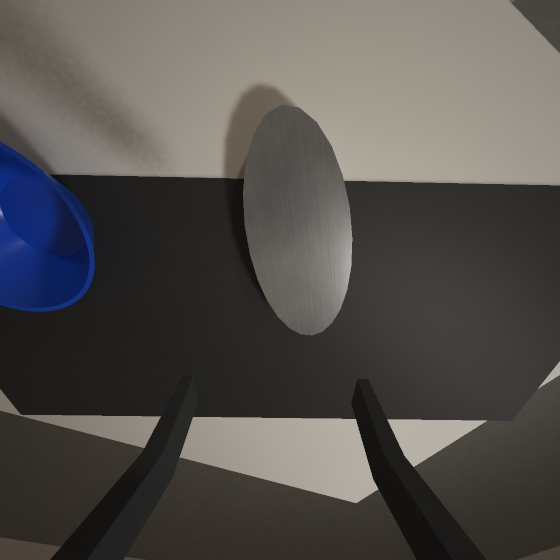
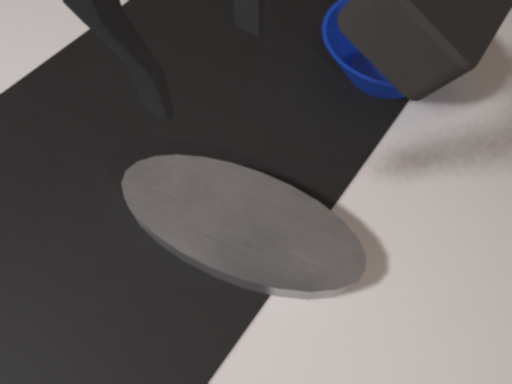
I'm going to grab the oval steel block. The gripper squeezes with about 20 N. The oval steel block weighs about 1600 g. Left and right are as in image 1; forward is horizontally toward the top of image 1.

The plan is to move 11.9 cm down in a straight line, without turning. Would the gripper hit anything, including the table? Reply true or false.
true
